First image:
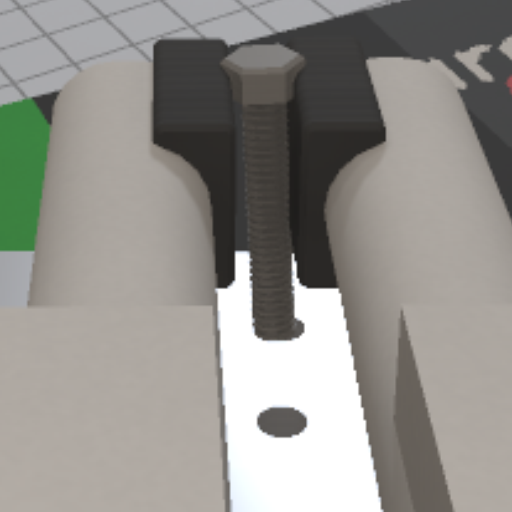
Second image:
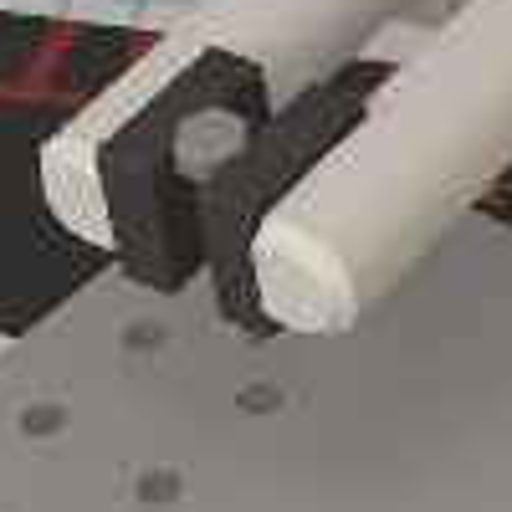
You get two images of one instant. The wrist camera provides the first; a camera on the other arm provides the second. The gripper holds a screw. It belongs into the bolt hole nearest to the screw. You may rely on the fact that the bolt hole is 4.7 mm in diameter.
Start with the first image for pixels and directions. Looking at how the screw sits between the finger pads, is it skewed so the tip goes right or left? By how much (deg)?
right, 3 degrees
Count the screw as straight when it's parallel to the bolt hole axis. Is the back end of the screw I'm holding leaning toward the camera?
No.
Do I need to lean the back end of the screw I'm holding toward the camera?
Yes.
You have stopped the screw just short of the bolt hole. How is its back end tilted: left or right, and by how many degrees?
Left, 2°
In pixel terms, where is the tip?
[274, 331]
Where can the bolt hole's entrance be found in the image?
[282, 421]
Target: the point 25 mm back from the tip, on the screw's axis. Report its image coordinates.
[262, 74]
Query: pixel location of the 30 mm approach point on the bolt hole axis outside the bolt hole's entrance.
[279, 135]
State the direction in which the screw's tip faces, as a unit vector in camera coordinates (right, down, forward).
[0.08, 0.93, 0.37]
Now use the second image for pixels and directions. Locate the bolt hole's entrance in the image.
[259, 399]
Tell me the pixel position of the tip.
[249, 336]
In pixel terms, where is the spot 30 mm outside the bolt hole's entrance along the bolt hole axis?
[225, 164]
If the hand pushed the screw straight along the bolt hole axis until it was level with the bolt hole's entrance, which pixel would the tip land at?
[259, 406]
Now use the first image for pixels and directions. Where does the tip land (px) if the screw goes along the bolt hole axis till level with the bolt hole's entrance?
[275, 416]
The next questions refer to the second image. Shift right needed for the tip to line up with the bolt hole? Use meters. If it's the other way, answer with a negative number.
+0.0001
